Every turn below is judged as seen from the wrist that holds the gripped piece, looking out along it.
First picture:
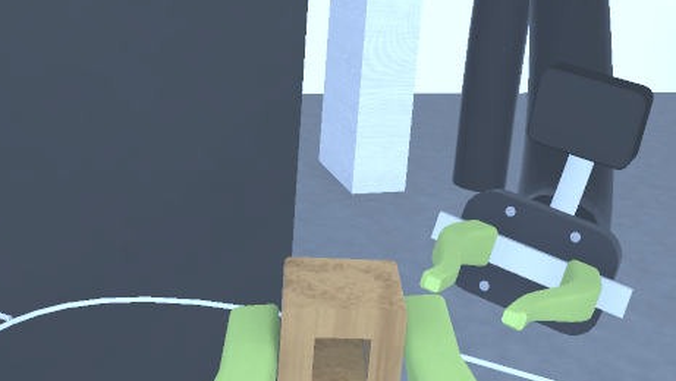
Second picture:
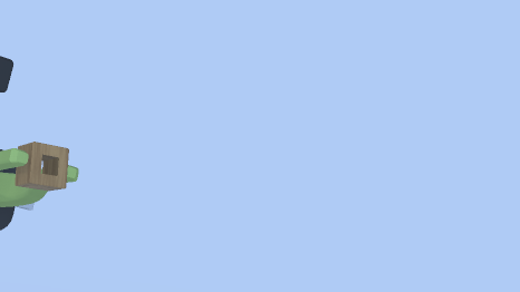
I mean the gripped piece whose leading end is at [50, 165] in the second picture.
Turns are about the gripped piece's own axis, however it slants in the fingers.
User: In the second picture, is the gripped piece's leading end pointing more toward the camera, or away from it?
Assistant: toward
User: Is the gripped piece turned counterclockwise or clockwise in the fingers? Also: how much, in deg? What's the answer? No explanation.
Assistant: clockwise, 7°
